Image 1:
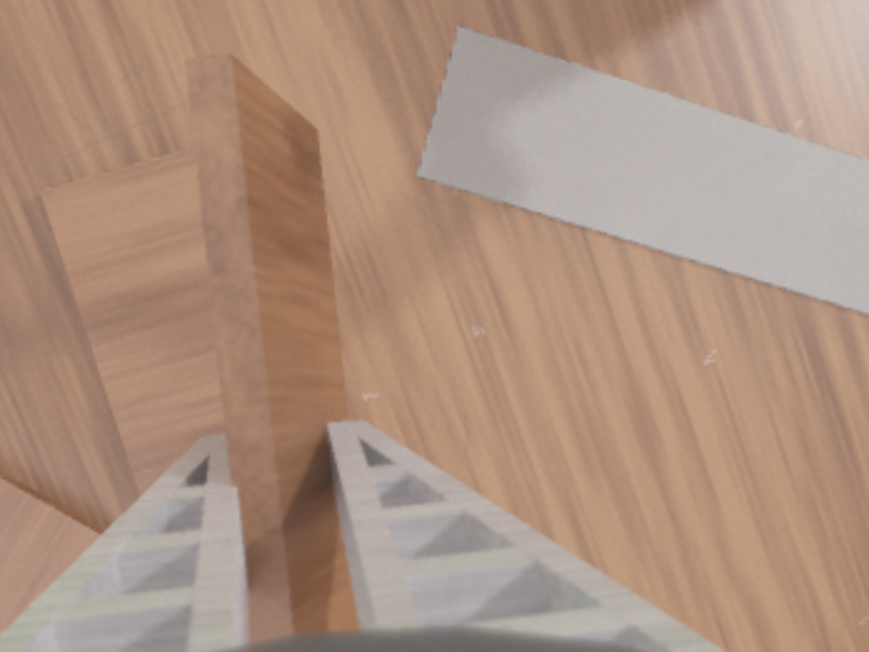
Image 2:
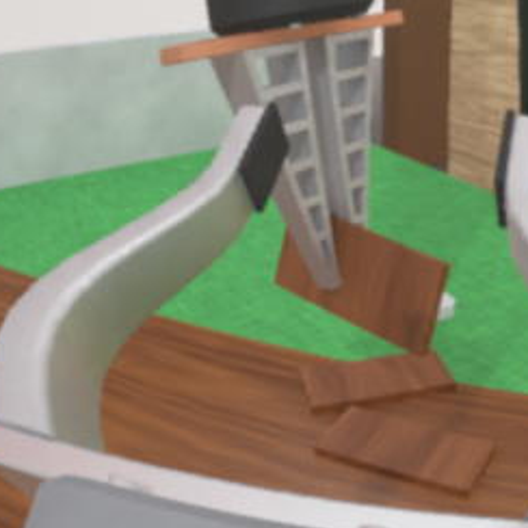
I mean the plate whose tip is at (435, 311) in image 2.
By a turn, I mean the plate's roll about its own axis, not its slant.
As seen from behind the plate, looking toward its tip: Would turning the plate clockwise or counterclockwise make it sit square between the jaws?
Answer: Clockwise

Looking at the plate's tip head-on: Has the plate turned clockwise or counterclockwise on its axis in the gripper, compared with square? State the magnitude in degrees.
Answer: Clockwise, 17 deg

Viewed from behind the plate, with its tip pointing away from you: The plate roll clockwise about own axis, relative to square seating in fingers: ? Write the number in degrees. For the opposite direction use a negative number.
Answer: -17

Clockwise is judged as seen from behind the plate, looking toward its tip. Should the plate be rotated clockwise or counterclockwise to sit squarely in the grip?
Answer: Clockwise
